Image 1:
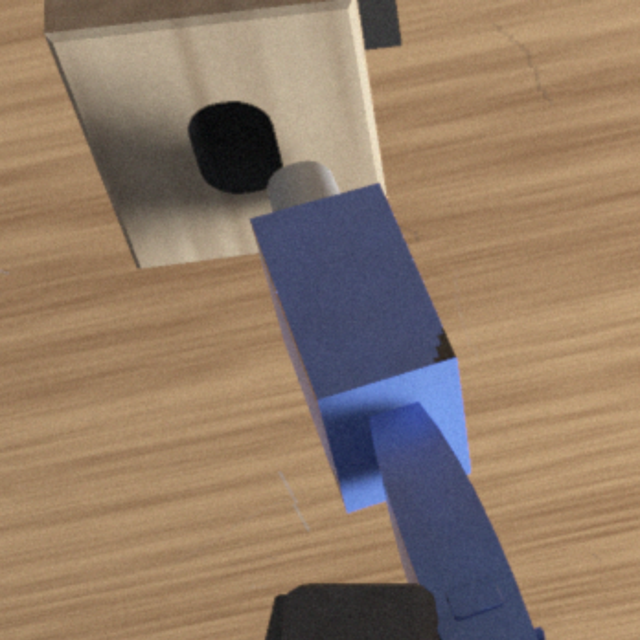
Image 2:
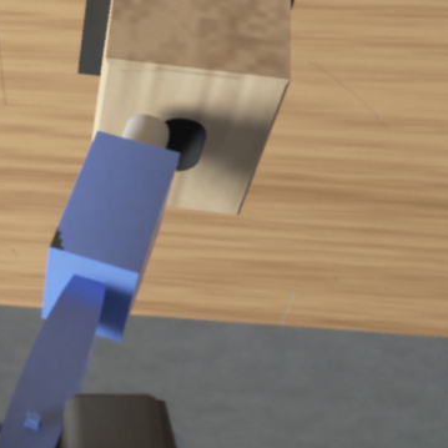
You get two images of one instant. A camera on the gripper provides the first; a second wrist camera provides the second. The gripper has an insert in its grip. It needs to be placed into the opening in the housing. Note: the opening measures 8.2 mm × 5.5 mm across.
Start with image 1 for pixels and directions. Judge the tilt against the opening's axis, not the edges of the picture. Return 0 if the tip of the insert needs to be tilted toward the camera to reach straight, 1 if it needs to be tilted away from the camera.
0
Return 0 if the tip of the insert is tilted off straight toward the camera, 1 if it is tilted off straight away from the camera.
1
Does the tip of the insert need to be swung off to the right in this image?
Yes.
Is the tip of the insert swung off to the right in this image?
No.
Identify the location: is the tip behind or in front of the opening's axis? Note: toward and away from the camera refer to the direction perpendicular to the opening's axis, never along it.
Behind
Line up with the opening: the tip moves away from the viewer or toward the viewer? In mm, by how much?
2.5 mm toward
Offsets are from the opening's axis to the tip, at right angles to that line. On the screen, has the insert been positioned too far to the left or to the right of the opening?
It has been positioned too far to the right.
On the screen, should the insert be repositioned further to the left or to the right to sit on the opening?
It should be repositioned further to the left.
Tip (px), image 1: (303, 200)
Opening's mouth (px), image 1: (236, 149)
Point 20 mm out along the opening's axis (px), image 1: (257, 394)
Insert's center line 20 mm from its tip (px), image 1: (395, 429)
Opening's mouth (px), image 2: (177, 145)
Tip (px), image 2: (146, 138)
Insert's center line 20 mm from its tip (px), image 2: (89, 290)
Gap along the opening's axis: 2.4 mm
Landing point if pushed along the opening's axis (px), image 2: (147, 122)
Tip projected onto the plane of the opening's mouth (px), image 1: (300, 174)
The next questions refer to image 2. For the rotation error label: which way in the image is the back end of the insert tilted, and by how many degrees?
Left, 11°
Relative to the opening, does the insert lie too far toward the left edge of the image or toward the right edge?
It lies too far toward the left edge.
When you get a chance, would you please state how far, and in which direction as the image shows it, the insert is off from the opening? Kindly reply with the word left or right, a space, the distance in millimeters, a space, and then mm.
left 3.3 mm
